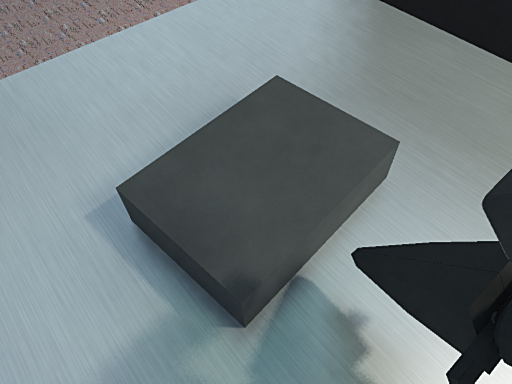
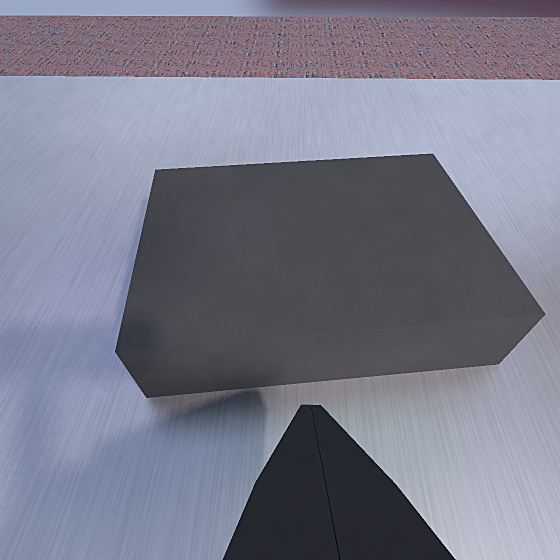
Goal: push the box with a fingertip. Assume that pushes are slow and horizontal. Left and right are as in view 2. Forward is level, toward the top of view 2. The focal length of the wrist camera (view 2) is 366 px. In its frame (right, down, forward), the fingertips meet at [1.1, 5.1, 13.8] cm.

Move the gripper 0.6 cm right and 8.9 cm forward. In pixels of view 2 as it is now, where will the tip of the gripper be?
[312, 248]

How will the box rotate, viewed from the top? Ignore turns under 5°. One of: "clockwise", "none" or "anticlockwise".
none

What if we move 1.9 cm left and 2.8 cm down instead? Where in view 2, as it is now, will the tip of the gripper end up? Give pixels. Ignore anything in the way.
[263, 439]

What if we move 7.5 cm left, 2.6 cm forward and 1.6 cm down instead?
[140, 371]
